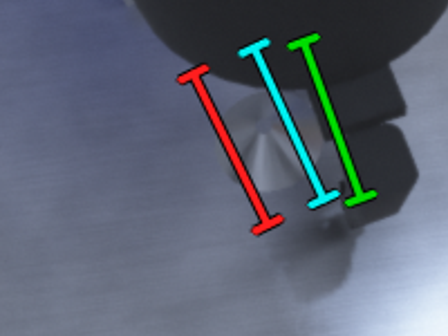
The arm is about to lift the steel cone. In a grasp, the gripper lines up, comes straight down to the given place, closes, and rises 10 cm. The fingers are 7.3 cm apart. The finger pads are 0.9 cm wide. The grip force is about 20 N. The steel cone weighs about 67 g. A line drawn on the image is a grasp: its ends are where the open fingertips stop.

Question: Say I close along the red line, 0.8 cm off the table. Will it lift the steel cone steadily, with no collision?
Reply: No
